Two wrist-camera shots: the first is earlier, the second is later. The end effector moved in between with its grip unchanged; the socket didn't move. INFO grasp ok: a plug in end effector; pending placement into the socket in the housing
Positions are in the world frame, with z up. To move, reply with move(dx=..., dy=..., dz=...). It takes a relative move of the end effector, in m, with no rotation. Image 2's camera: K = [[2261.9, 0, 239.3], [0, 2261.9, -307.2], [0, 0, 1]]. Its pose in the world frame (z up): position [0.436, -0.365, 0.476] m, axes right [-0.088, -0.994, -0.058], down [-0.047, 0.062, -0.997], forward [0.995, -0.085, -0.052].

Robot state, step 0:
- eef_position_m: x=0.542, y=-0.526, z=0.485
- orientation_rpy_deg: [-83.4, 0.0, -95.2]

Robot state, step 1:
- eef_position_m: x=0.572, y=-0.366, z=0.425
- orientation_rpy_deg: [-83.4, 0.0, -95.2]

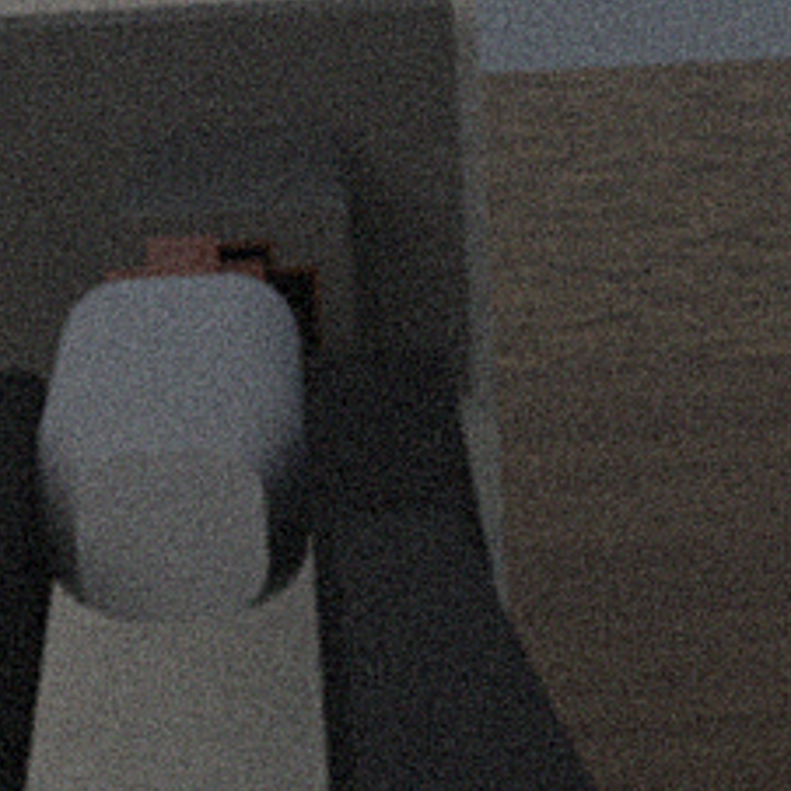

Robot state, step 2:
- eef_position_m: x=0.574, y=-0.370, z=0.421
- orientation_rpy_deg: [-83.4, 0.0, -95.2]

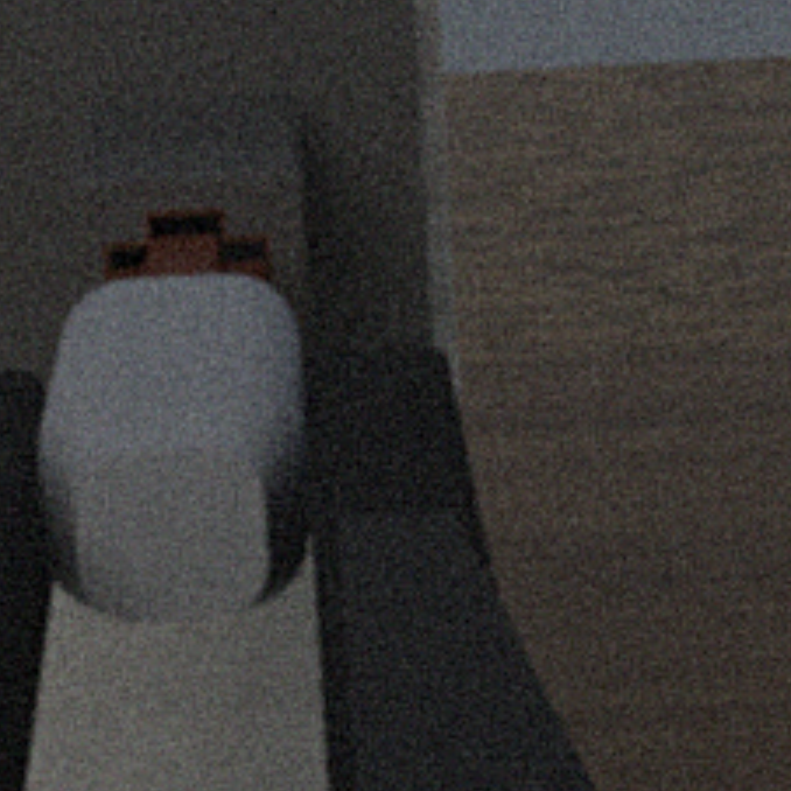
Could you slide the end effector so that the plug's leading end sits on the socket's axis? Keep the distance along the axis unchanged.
move(dx=0.000, dy=0.000, dz=0.000)
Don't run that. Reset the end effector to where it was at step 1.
move(dx=-0.002, dy=0.004, dz=0.004)
